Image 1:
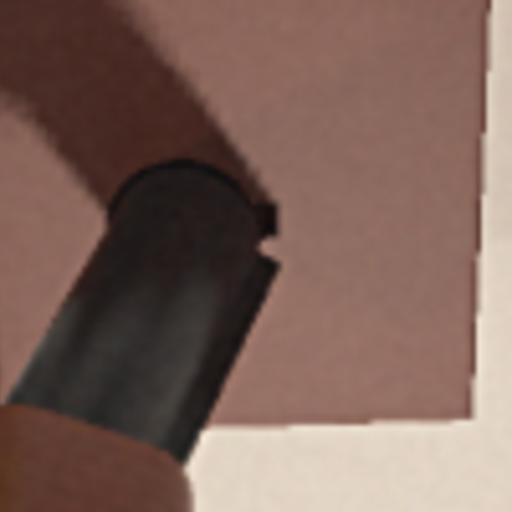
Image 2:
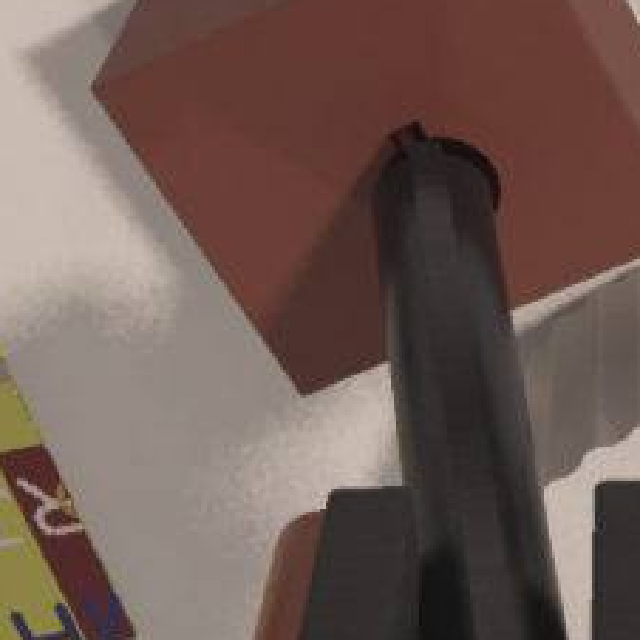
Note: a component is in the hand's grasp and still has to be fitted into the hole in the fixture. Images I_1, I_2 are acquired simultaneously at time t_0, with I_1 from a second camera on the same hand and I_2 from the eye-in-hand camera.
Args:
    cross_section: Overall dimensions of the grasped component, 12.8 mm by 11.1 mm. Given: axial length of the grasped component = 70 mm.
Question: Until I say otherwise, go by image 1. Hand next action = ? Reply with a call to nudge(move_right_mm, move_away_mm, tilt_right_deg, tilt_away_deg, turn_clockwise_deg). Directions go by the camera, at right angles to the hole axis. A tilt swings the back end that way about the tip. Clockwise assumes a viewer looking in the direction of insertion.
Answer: nudge(-0.7, 0.5, 19, -2, -24)
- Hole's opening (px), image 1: (180, 223)
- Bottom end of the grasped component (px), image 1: (189, 231)
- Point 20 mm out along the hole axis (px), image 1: (186, 377)
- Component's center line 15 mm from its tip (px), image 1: (126, 348)
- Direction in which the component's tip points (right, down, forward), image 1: [0.29, -0.48, 0.83]
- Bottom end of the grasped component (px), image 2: (430, 197)
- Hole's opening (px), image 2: (440, 190)
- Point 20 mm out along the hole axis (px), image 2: (420, 309)
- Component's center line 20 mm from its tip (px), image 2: (454, 364)
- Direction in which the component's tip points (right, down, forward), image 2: [-0.20, -0.68, 0.71]
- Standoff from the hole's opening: 0.002 m
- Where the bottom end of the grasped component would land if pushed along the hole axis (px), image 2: (432, 187)
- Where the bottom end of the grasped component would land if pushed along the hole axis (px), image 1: (189, 217)
